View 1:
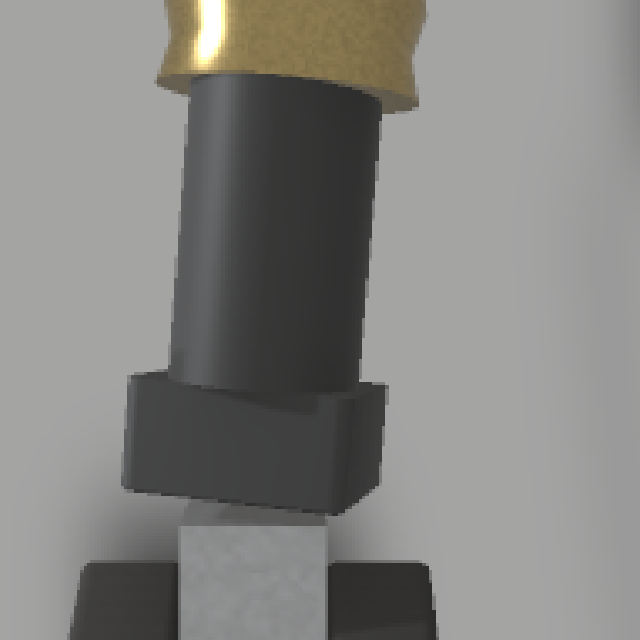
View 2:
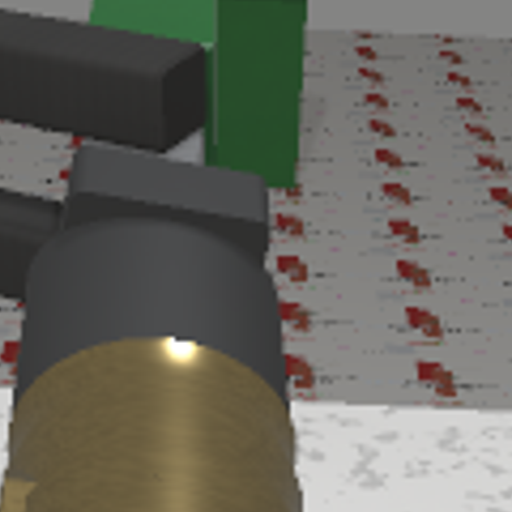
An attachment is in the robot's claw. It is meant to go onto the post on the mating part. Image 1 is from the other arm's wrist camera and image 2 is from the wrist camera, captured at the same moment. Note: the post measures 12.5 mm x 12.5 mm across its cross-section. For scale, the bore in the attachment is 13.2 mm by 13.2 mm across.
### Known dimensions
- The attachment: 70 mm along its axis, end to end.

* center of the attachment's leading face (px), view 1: [256, 487]
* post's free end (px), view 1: [254, 511]
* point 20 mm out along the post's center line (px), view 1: [254, 286]
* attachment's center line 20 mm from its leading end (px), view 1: [274, 266]
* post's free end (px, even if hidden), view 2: [139, 233]
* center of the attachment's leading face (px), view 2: [154, 242]
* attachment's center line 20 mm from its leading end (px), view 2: [153, 351]
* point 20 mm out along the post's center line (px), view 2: [130, 326]
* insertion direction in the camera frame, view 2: [0.01, -0.48, 0.88]
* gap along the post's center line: 1.8 mm
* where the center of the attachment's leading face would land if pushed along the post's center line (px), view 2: [155, 234]
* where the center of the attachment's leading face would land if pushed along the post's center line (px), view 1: [256, 507]
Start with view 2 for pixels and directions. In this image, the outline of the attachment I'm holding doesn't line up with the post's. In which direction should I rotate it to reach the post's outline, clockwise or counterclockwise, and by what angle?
Counterclockwise, 12.8°.
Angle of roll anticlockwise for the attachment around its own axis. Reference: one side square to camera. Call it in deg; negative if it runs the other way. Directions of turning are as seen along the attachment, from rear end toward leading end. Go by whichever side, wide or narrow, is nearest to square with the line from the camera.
-10.5
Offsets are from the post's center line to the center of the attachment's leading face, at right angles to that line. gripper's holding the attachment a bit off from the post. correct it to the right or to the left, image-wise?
to the left
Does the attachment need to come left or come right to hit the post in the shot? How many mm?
Left, 1.6 mm
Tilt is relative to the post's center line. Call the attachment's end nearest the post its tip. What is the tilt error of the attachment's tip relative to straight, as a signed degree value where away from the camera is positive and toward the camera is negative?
-4.5°
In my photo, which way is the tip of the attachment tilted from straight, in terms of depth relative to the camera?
Toward the camera
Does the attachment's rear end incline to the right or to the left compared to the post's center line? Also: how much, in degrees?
2.0° right
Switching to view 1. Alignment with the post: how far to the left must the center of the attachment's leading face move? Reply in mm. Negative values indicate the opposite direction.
+0.2
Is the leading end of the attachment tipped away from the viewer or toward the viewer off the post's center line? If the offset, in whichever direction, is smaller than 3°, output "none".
none
